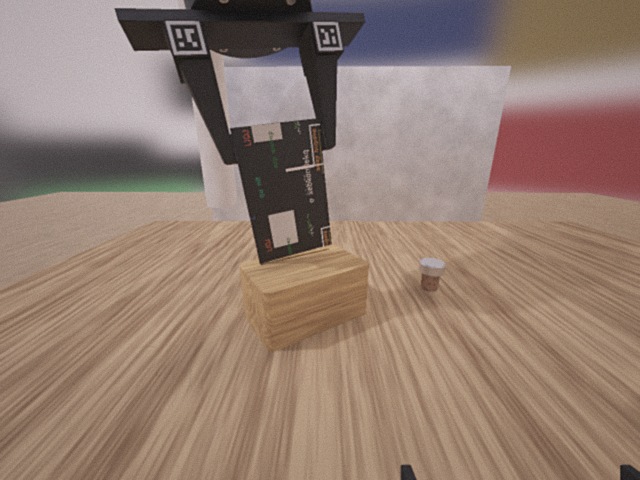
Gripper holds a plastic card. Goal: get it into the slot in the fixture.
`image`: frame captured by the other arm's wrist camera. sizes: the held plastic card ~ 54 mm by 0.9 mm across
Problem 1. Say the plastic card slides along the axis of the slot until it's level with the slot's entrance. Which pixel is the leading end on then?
[297, 258]
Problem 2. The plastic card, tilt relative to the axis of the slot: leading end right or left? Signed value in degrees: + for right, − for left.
7
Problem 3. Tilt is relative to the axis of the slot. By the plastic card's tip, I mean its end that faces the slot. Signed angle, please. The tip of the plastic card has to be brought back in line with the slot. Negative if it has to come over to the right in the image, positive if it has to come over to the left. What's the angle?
7°
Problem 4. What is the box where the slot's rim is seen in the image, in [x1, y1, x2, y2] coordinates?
[259, 248, 330, 265]
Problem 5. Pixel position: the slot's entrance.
[297, 256]
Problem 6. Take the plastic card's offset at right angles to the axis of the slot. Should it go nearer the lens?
No
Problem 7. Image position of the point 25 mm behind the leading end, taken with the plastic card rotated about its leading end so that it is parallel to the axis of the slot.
[296, 219]
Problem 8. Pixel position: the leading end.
[297, 253]
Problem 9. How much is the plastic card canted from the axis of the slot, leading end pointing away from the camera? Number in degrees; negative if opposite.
3
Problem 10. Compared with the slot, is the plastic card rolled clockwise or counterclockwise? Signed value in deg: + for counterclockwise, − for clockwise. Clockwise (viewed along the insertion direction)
-10
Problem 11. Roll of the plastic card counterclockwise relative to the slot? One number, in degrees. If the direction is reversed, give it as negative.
-10
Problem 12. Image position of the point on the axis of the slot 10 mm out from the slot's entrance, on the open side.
[296, 243]
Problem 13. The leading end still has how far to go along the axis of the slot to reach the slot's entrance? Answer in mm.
3.6 mm
